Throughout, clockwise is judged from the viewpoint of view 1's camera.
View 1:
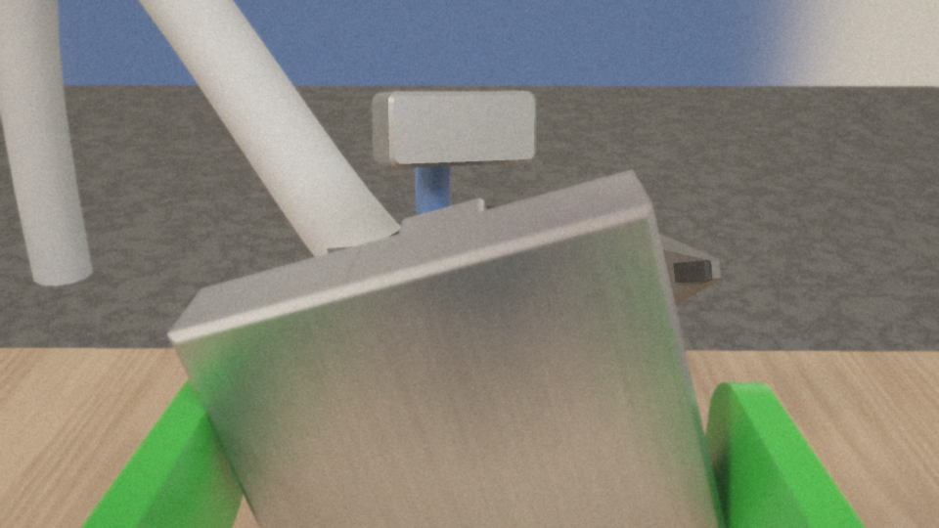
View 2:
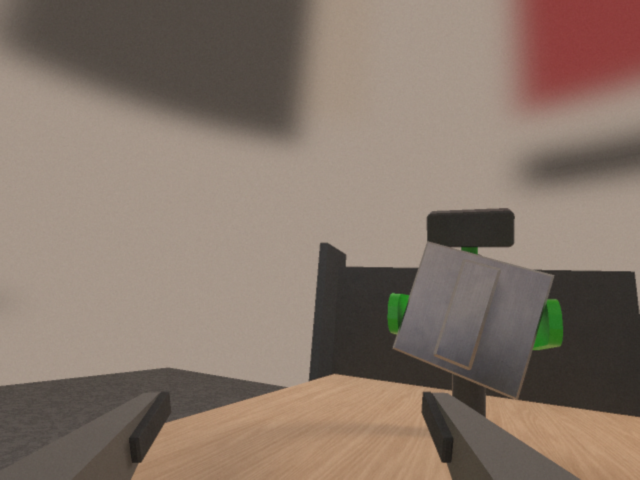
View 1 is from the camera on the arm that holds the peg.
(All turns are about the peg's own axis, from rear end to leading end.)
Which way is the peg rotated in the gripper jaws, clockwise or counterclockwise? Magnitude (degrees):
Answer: counterclockwise, 17°

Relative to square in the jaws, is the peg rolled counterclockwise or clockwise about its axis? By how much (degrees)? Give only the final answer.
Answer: counterclockwise, 17°
